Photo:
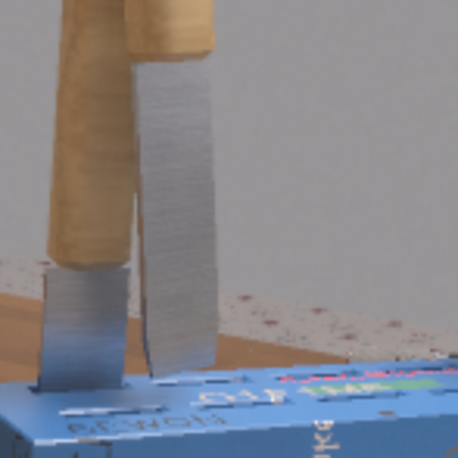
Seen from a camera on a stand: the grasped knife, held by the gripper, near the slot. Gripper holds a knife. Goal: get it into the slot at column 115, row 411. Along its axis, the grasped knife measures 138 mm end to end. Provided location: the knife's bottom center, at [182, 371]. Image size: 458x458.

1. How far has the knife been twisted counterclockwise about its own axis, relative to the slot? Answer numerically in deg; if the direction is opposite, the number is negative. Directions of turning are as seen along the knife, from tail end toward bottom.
13
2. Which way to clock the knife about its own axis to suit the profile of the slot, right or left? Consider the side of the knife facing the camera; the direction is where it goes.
Left
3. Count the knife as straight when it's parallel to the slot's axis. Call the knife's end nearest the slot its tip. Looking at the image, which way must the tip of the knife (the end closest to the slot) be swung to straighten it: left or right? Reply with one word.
left
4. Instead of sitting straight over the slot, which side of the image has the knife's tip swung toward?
Right
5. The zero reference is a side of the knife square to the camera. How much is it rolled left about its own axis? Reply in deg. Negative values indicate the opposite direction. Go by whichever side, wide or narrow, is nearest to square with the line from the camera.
-36
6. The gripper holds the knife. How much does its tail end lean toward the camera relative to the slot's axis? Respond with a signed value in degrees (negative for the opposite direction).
1
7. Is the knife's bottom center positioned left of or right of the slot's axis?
Right
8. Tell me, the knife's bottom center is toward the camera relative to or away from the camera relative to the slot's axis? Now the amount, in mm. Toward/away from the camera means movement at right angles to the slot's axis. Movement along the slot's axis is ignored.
Unclear from this view: somewhere between 5 mm away and 16 mm away. A closer look or another angle would help.
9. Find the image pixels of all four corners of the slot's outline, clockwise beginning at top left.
[61, 411], [160, 405], [168, 410], [69, 417]
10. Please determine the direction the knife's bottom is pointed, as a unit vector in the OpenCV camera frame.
[0.03, 1.00, 0.05]
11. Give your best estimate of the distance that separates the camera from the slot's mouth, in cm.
36.0 cm
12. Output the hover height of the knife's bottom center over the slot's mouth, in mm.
6 mm
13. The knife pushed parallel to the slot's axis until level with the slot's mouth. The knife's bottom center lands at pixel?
[180, 403]
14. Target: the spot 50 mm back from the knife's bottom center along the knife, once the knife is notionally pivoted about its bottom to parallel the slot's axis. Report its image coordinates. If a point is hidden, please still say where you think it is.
[198, 123]
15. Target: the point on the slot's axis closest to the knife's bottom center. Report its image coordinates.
[117, 378]
